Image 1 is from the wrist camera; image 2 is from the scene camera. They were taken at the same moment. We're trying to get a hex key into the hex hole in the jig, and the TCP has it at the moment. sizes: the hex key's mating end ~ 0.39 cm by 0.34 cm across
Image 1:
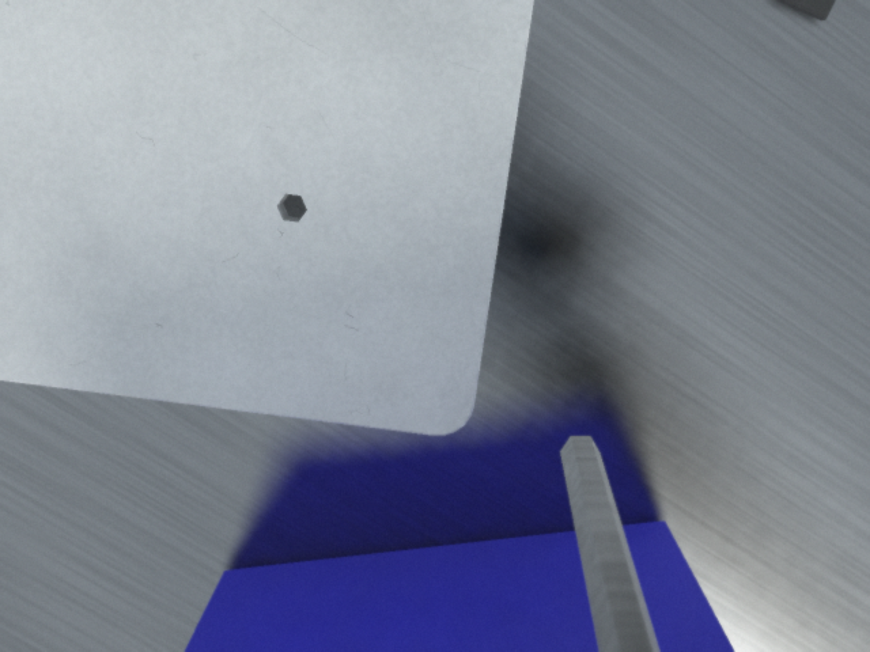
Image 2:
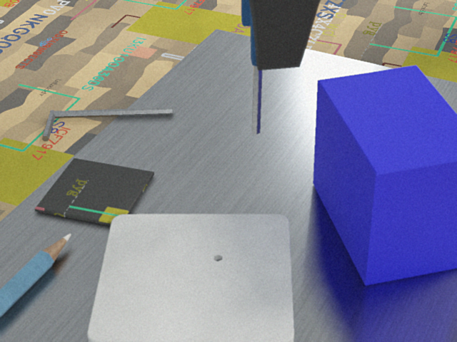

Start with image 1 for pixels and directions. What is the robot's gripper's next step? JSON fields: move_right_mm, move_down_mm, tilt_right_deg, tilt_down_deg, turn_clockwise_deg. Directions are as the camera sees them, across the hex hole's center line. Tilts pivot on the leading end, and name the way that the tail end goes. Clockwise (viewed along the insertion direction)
{"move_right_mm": -34.8, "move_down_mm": -20.6, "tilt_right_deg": 3, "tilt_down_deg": -2, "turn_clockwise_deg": 7}
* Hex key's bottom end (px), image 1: (579, 451)
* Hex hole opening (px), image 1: (291, 208)
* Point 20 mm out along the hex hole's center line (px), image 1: (262, 225)
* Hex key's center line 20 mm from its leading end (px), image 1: (604, 549)
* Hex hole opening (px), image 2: (217, 258)
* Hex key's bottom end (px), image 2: (255, 132)
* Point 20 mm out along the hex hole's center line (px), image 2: (216, 221)
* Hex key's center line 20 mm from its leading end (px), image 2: (257, 93)
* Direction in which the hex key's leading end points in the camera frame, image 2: [-0.01, 0.78, 0.63]
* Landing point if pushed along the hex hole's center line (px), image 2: (256, 201)
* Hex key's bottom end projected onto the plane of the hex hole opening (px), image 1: (541, 353)
